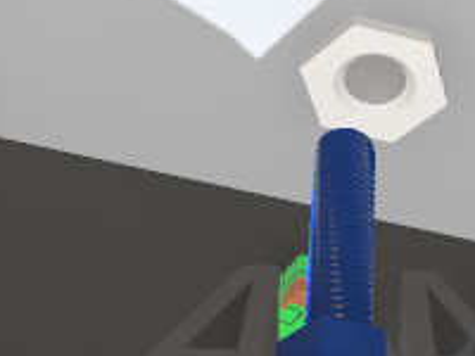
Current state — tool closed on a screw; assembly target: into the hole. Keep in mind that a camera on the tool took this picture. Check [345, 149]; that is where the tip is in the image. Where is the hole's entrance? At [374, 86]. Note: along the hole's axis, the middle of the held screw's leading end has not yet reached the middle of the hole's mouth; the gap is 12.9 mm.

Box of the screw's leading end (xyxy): [316, 126, 374, 170]
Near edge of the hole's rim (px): [376, 61]
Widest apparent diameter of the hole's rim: 63 px
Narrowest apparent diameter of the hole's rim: 49 px
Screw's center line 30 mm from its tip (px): [338, 321]
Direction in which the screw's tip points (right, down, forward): [-0.01, -0.71, 0.70]
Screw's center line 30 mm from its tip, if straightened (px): [332, 326]
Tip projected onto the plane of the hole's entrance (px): [349, 87]
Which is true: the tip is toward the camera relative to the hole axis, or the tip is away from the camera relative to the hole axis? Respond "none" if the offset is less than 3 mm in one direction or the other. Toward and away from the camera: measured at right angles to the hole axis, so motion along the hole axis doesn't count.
none
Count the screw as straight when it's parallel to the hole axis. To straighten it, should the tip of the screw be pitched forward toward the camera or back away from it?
The tip should be pitched forward toward the camera.
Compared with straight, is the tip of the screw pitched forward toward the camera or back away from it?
The tip is pitched back away from the camera.
